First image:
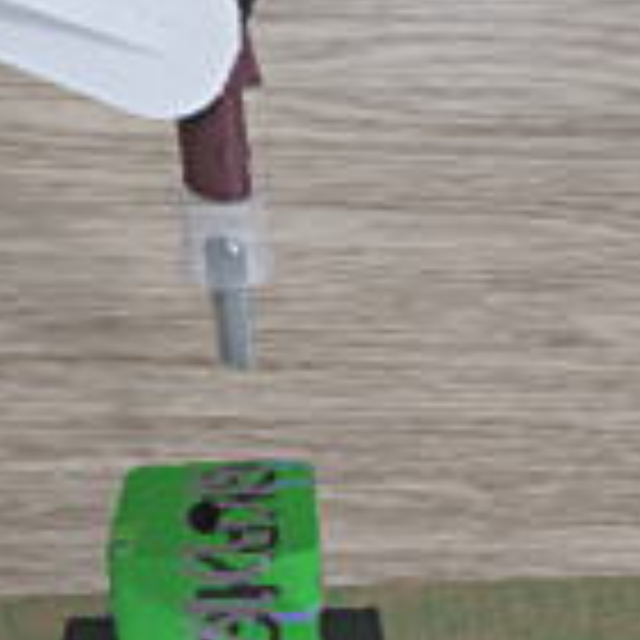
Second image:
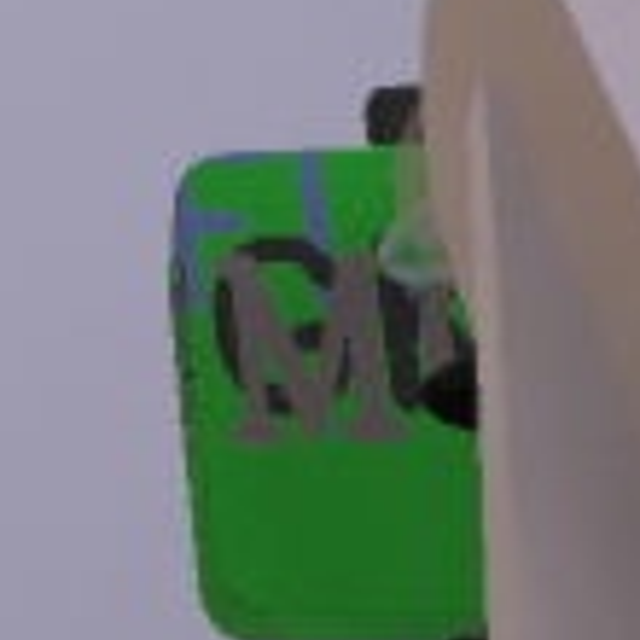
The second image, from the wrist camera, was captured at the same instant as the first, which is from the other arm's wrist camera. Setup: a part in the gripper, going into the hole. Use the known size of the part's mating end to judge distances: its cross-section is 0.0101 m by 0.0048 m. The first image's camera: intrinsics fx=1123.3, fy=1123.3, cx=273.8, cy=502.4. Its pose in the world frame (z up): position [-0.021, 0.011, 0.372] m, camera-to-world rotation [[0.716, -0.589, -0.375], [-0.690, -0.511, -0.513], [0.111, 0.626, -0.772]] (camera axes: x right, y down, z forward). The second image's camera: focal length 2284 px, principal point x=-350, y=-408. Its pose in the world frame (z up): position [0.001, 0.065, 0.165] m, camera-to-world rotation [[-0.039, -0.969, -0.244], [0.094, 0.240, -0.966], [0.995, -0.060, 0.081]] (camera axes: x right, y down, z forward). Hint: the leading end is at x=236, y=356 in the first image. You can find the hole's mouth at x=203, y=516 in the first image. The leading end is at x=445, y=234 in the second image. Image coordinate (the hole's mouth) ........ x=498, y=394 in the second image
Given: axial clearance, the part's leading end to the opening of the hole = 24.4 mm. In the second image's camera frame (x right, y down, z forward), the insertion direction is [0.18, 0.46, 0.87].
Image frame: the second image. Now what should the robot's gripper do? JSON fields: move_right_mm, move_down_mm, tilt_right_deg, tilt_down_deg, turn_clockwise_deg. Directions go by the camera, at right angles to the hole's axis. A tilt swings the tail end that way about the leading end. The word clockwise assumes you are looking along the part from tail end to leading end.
{"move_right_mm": 5.5, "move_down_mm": 6.2, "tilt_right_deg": -10, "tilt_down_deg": -3, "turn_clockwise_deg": 26}
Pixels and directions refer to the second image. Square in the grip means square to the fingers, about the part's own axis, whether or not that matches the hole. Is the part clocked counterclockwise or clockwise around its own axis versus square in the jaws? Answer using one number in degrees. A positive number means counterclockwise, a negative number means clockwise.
26.1
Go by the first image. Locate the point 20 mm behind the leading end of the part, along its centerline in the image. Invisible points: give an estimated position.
x=222, y=232
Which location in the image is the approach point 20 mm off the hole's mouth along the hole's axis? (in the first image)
x=195, y=397
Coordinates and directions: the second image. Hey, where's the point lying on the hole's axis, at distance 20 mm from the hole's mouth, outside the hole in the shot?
x=542, y=344
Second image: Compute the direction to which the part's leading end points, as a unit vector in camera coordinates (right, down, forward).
[0.00, 0.43, 0.90]
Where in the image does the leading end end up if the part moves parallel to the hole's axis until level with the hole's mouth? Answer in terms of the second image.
x=405, y=307
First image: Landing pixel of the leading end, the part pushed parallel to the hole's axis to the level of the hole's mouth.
x=243, y=499
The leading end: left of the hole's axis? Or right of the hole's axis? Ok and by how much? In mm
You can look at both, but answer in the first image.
6.5 mm right
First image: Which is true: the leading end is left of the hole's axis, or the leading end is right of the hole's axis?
Right
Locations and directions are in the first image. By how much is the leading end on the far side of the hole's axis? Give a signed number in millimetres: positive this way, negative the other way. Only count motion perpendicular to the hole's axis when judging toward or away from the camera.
5.1
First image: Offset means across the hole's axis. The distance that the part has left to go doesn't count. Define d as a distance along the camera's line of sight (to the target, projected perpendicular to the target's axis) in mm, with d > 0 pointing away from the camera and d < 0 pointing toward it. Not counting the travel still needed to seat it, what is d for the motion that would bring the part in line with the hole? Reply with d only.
-5.1
